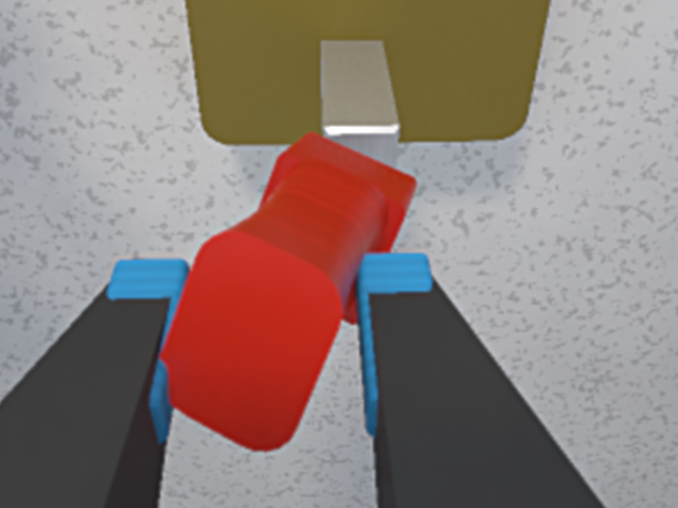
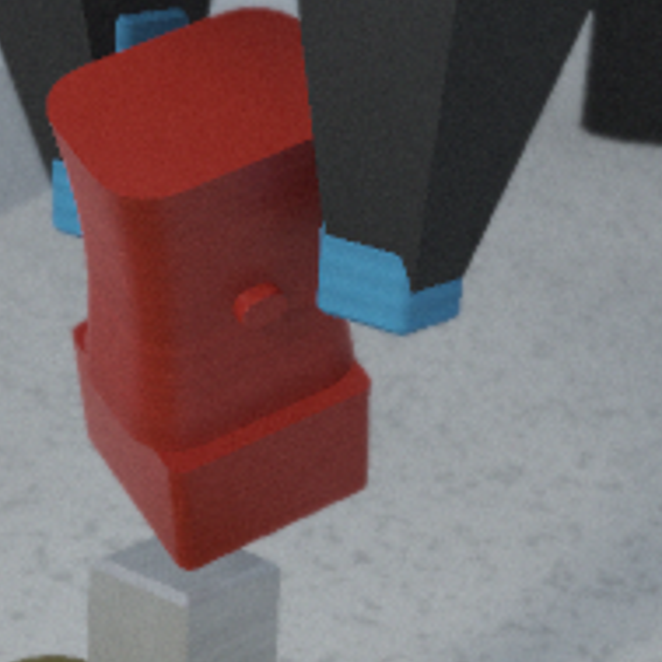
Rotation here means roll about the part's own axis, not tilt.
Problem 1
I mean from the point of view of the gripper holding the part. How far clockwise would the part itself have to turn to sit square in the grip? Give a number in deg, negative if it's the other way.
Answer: -22
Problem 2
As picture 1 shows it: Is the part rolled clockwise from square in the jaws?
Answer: yes
